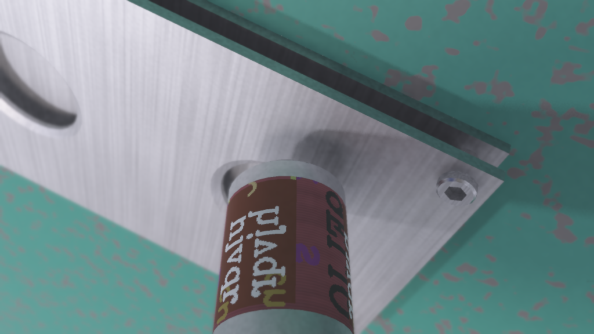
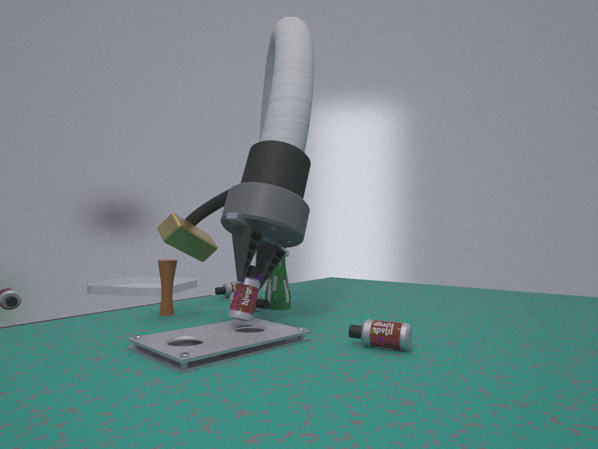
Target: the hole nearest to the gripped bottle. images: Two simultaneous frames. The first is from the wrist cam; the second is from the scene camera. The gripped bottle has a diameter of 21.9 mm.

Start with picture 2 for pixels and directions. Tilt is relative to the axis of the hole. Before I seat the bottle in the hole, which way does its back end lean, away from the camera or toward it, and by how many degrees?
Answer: Away from the camera, by 17 degrees.

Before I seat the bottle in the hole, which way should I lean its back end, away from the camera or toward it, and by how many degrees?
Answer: Toward the camera, by 17 degrees.

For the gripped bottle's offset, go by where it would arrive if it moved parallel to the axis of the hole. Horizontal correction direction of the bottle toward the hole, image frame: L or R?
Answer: R

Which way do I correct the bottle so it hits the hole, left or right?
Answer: right

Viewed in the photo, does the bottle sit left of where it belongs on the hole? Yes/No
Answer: Yes

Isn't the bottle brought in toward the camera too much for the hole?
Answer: No

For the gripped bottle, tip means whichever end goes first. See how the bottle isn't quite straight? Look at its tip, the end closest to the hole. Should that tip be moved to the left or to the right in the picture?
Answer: Right

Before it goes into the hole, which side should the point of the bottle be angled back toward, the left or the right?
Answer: It should be angled back toward the right.

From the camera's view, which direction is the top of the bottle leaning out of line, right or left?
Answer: Right
